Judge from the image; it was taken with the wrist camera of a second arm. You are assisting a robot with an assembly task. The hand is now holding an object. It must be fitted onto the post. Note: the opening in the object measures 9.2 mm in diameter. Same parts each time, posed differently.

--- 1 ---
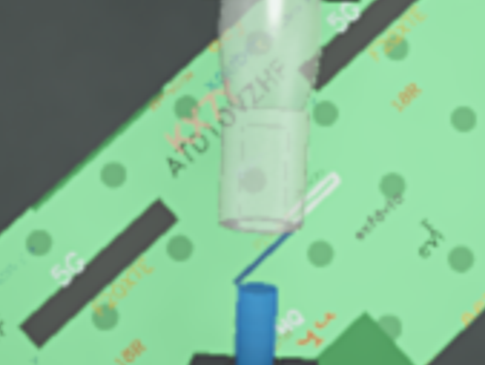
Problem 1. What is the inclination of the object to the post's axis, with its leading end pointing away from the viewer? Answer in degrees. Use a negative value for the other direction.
0
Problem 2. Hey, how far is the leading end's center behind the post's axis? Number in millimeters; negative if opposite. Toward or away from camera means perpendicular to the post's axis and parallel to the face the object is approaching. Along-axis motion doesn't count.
0.0
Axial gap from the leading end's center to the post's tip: 12.8 mm

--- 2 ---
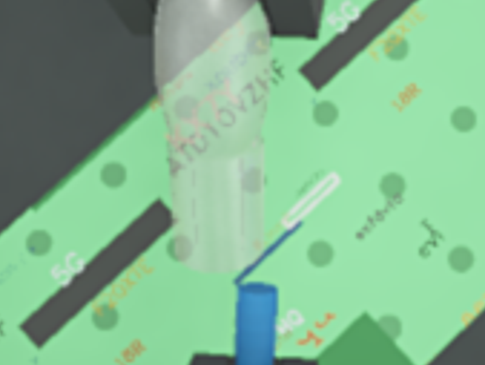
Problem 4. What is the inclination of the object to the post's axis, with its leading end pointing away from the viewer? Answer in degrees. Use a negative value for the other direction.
20
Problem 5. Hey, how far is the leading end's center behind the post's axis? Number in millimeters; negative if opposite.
-2.4
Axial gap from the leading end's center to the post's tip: 8.3 mm

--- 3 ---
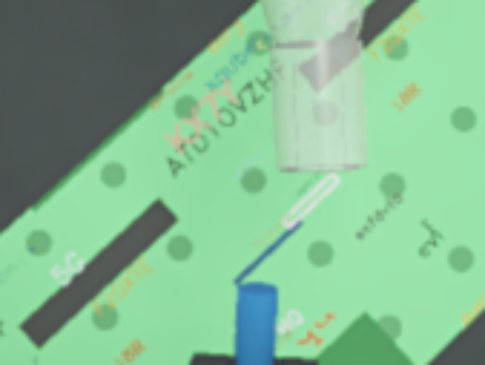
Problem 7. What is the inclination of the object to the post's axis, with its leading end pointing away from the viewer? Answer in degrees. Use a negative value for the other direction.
-1
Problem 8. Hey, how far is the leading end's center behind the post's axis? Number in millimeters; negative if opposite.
-6.3
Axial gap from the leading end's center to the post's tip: 25.5 mm

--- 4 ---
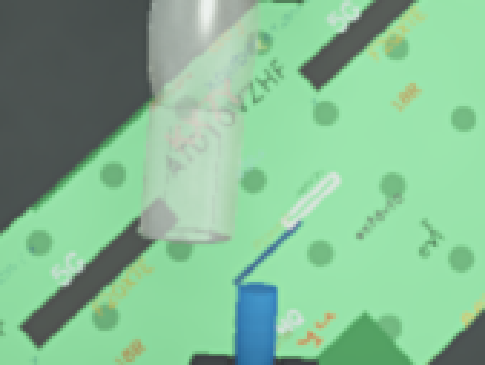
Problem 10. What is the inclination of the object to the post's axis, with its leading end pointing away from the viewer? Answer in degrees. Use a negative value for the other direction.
-3
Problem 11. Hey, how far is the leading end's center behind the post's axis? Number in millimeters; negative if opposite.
-9.0
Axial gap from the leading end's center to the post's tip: 12.1 mm

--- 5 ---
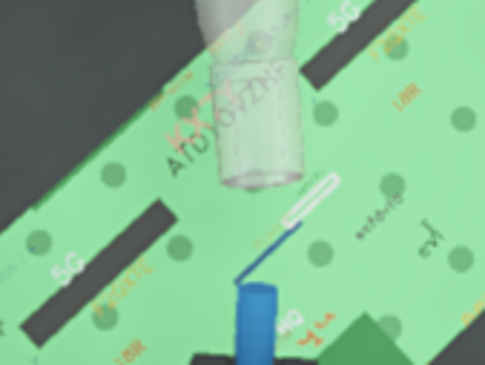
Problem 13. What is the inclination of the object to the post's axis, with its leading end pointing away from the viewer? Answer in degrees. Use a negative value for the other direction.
5
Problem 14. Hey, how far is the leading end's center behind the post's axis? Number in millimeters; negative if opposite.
0.1
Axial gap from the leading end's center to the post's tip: 22.0 mm

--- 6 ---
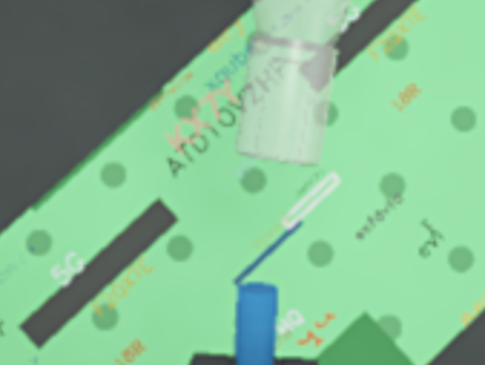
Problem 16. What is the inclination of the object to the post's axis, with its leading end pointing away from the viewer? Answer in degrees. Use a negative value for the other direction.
-2
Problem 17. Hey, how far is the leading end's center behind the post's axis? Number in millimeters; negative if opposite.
2.5
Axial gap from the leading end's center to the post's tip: 25.9 mm

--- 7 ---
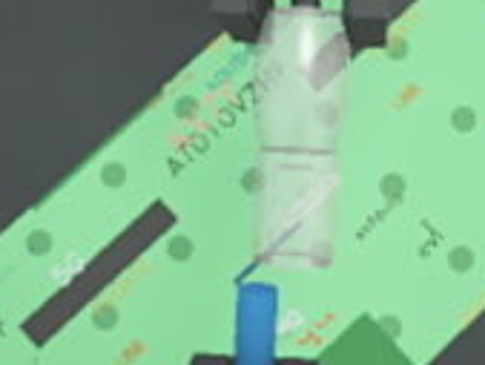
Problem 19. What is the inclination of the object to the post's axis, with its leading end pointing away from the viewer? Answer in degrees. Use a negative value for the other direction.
0
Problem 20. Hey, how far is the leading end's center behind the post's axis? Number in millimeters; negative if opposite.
6.8
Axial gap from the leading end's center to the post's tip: 4.2 mm
